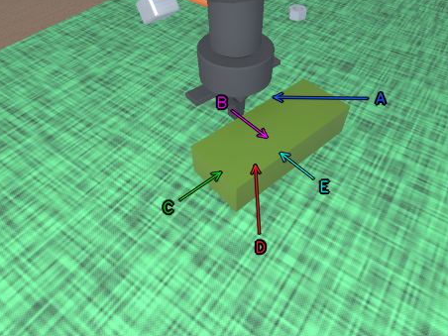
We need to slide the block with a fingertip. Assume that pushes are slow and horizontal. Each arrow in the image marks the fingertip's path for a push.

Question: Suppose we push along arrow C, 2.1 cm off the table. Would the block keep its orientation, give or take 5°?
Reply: Yes.
